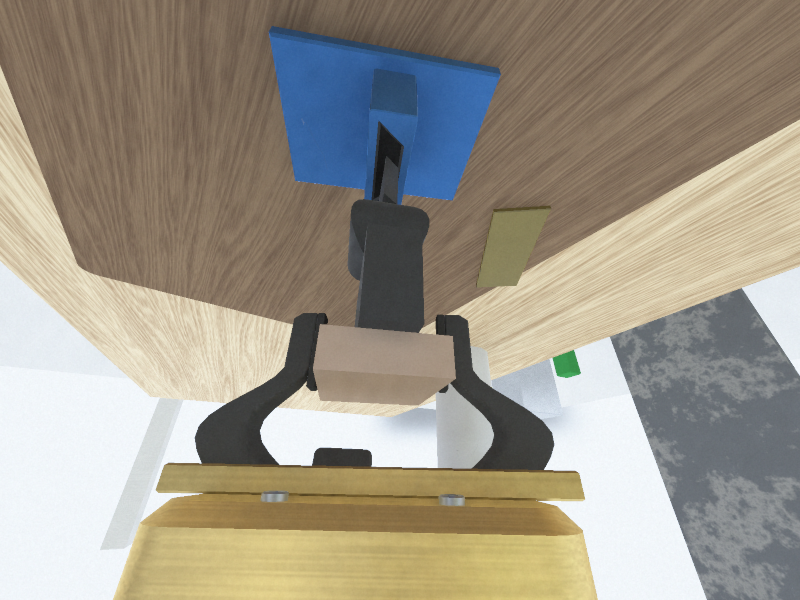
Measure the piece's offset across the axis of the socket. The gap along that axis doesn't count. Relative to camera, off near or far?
Far
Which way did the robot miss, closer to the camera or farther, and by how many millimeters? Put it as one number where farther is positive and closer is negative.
+6 mm
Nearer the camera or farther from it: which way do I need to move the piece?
Nearer the camera.
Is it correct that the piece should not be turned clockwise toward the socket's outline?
Yes
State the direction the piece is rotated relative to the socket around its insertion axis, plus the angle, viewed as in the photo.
clockwise, 2°
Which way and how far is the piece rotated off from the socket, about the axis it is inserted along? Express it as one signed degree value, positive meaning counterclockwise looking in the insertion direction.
-2°
